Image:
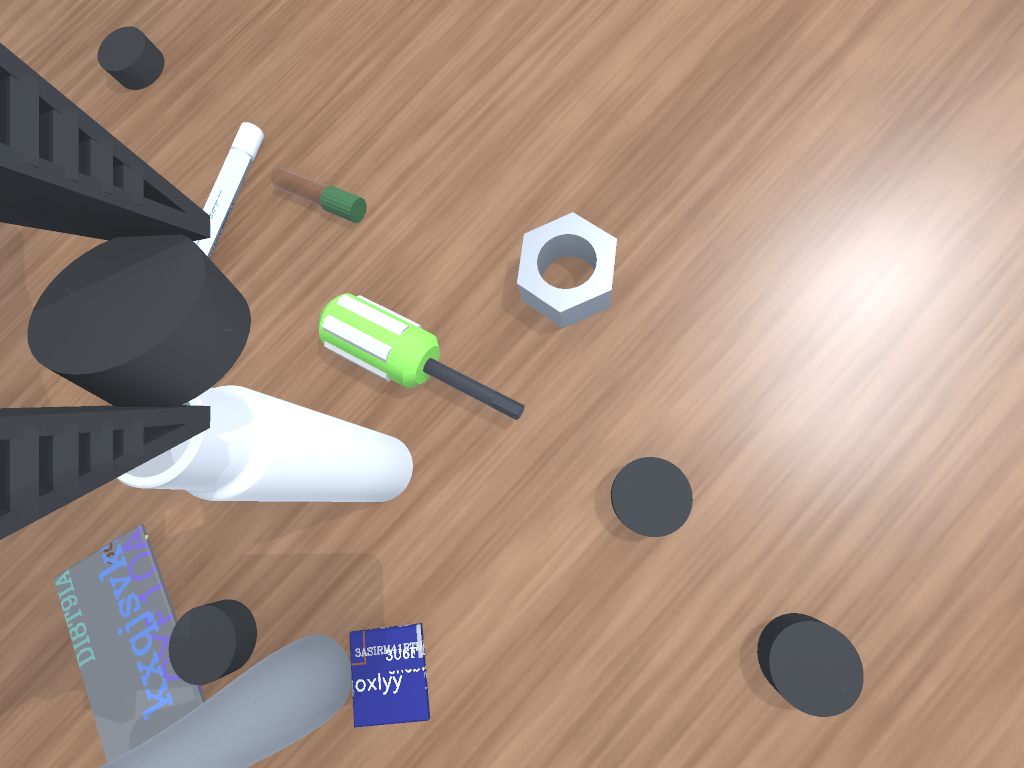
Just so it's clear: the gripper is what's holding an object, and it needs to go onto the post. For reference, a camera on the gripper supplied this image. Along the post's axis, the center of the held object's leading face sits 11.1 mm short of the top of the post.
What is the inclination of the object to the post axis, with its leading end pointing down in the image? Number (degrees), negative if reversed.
16
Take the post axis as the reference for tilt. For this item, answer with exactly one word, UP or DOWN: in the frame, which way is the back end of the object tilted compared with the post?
UP
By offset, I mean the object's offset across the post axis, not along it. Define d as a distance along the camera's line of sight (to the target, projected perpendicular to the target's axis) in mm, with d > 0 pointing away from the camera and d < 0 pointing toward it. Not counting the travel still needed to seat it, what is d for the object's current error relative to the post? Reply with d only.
-8.9
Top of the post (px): (150, 429)
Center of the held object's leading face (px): (175, 342)
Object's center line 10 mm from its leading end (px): (126, 303)
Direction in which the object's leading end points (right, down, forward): [0.12, 0.48, 0.87]
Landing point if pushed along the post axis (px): (224, 361)
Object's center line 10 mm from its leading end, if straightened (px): (118, 320)
